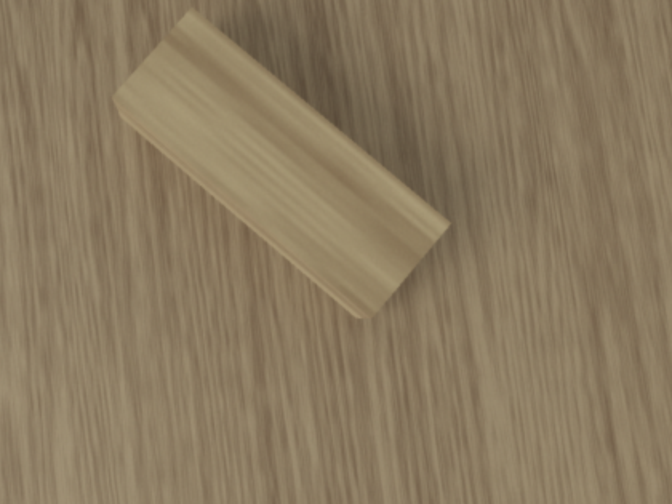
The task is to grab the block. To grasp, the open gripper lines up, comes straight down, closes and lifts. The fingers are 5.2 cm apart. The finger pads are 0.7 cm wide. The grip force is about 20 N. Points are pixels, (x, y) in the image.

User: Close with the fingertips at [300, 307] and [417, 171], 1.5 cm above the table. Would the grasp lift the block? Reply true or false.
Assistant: true
